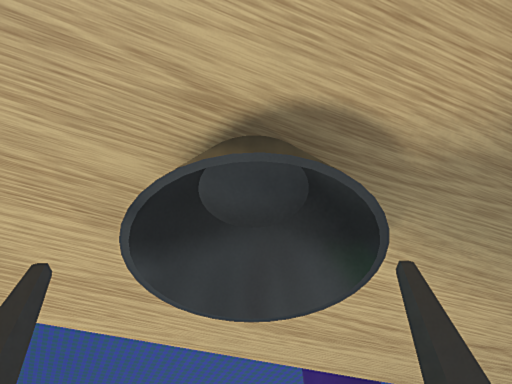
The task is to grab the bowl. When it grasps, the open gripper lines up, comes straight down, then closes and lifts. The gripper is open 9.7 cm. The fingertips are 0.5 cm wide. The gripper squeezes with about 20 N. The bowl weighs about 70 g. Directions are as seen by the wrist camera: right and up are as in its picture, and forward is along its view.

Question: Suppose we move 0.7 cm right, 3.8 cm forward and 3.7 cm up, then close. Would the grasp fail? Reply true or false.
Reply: true
